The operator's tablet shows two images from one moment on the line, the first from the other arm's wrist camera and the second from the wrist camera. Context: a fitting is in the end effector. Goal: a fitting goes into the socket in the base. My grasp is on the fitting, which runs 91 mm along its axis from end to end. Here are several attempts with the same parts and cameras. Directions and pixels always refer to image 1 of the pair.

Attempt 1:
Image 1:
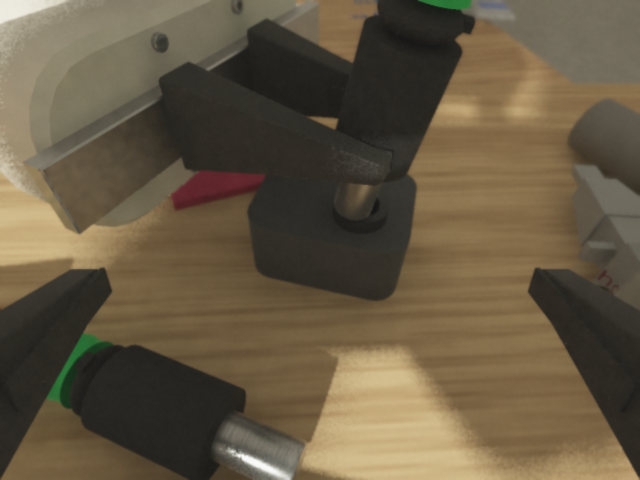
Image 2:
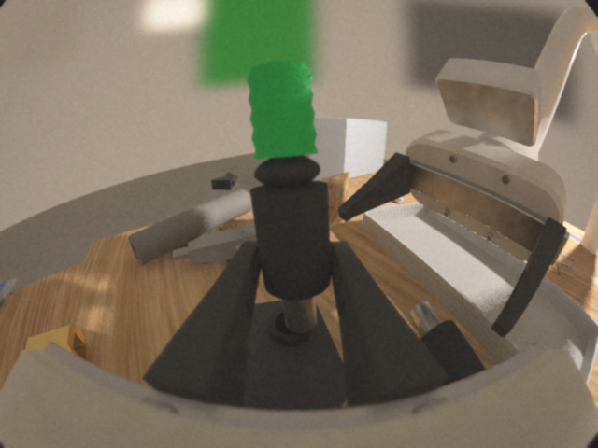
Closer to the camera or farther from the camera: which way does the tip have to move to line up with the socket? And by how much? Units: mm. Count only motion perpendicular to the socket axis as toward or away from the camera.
Farther, 3.8 mm
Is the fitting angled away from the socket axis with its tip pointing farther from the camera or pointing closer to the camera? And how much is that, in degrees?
Closer, 2°
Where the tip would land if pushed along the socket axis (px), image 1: (351, 210)

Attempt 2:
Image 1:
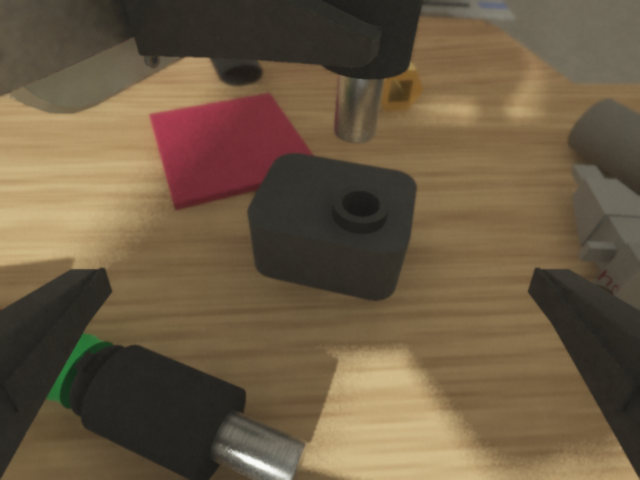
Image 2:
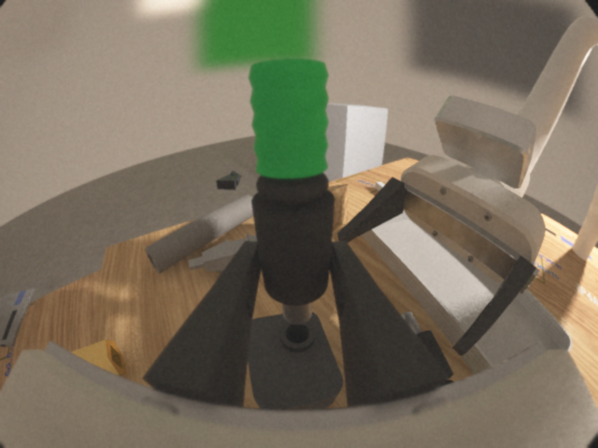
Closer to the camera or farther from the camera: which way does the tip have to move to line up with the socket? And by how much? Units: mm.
Closer, 1.9 mm
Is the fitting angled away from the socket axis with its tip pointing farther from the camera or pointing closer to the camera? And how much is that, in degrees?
Closer, 2°
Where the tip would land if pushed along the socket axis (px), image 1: (347, 197)

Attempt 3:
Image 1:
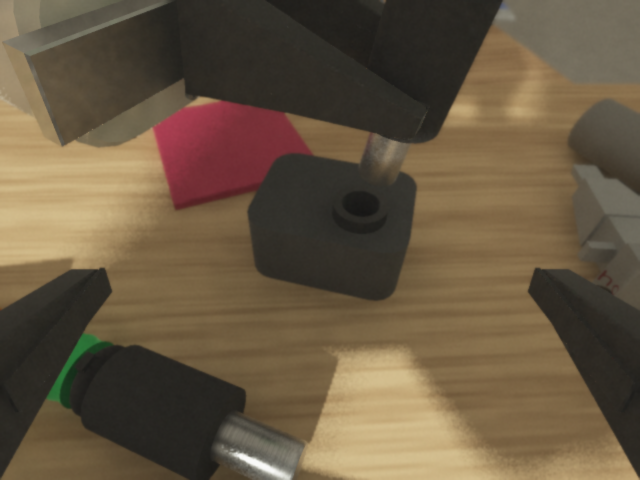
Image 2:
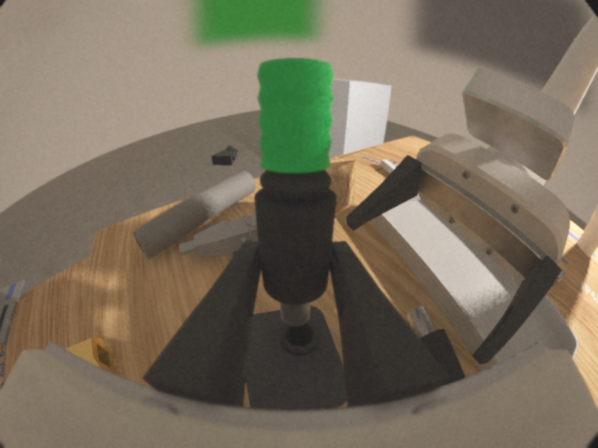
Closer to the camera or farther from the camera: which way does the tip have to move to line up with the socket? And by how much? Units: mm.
Closer, 1.1 mm
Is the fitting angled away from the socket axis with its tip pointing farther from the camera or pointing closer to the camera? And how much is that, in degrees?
Farther, 2°
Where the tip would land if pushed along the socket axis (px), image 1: (372, 202)

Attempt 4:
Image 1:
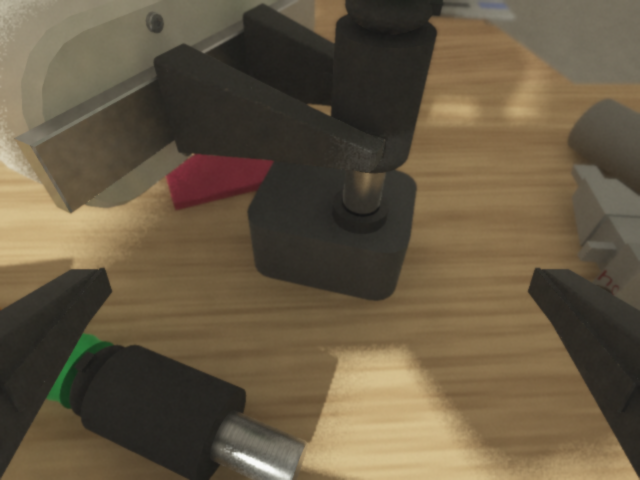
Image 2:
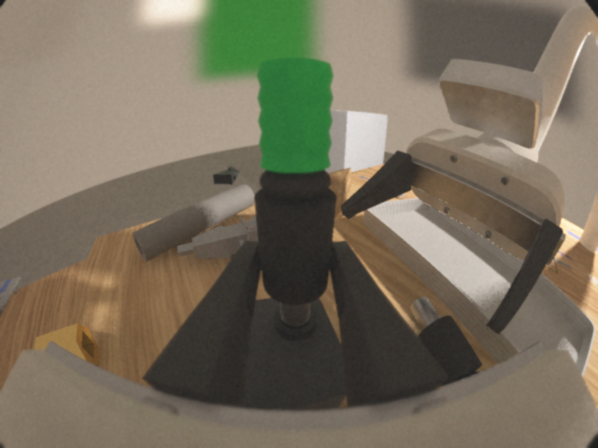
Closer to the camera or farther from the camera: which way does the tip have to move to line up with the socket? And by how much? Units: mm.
0.0 mm
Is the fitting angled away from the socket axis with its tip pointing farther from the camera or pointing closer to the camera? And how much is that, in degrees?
0°
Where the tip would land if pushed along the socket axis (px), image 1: (361, 203)

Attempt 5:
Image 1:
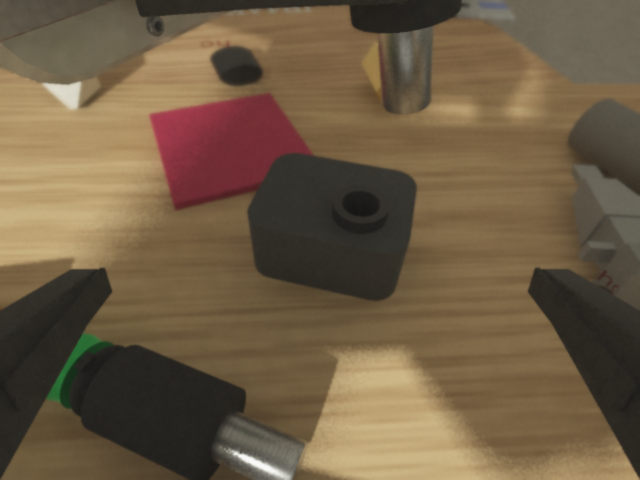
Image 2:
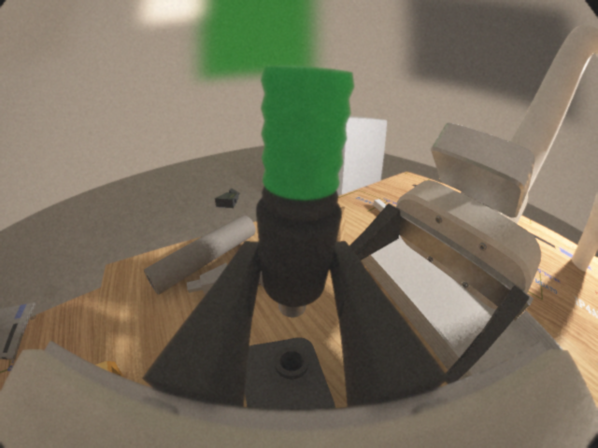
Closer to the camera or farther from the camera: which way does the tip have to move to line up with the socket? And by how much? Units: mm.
Farther, 2.9 mm
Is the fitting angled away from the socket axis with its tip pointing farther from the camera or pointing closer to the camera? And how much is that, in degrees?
Closer, 1°
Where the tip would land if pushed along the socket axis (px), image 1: (383, 213)

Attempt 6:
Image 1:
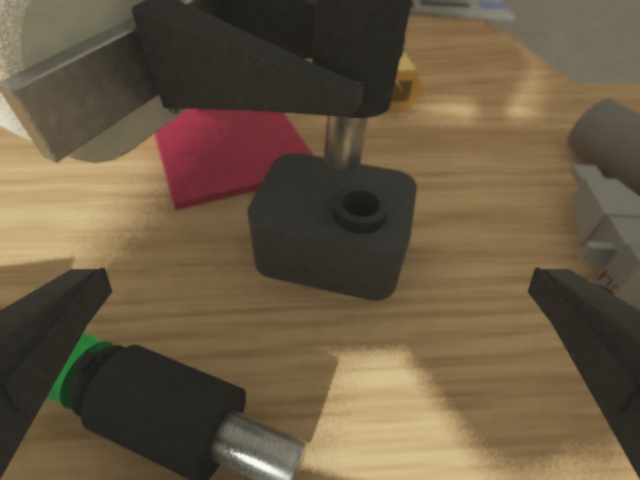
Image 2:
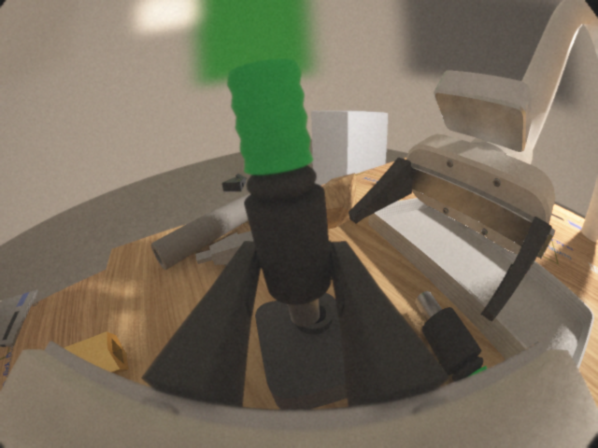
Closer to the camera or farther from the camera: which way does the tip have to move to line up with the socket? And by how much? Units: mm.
Closer, 7.3 mm
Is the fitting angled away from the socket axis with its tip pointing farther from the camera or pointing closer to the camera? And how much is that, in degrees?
Closer, 5°
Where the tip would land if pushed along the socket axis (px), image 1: (339, 187)
